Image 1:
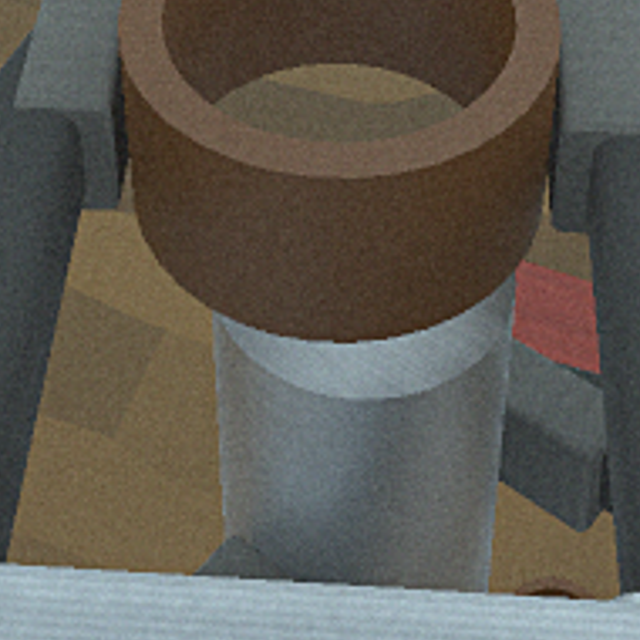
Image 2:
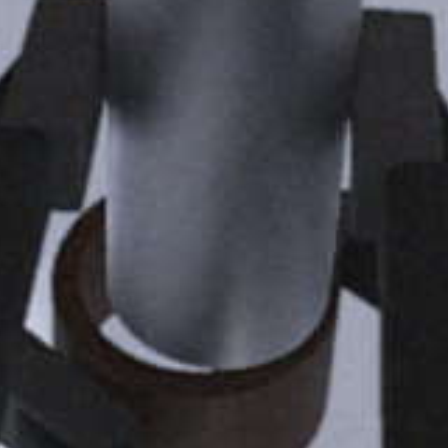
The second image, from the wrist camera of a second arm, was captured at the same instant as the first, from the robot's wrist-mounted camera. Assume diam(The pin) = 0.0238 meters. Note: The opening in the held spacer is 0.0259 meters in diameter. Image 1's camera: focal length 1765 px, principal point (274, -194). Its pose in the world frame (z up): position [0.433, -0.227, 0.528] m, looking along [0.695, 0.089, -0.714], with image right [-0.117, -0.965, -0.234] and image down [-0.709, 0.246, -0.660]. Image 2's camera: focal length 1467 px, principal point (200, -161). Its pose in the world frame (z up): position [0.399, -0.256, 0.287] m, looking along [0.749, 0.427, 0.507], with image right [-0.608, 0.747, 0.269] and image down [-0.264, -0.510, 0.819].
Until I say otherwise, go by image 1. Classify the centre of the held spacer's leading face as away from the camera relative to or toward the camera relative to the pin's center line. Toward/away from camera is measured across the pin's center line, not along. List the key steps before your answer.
Image 1: leading end at (337, 177), pin at (362, 270)
Image 2: leading end at (196, 274), pin at (218, 276)
Let g be the gap along the axis, d the offset away from image 1's camera, and s the offset to the right in image 1
s ≈ -2.1 mm
In image 1 it looks 7.0 mm out along the axis: 0.65 g + 0.76 d + 0.01 s = 7.0
In image 2 it looks -0.1 mm out along the axis: 0.67 g - 0.48 d + 0.57 s = -0.1
Solving: g = 5.1 mm, d = 4.9 mm
So: Away

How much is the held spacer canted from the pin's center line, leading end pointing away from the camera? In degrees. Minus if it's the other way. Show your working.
If it were straight, the held spacer would be seen about 43° from end-on
It's seen about 43° from end-on
Its back end leans 43 - 43 = 0°
So: 0
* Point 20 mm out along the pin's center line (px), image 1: (366, 83)
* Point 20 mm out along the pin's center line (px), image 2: (211, 399)
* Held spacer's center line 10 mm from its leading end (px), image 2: (193, 335)
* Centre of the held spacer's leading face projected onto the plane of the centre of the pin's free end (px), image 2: (197, 241)
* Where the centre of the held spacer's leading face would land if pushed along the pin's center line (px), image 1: (337, 221)

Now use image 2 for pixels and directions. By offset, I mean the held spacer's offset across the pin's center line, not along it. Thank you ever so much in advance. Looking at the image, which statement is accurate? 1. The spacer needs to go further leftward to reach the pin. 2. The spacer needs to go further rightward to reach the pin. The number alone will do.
2
